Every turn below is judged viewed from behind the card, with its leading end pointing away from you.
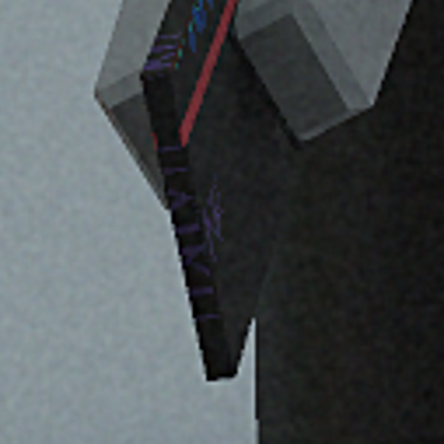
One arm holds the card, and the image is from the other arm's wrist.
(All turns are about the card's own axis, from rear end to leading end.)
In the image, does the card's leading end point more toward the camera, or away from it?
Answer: toward
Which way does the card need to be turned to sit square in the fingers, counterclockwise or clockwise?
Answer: clockwise
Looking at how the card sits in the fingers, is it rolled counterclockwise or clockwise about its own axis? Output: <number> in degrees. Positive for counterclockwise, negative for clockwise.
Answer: +19
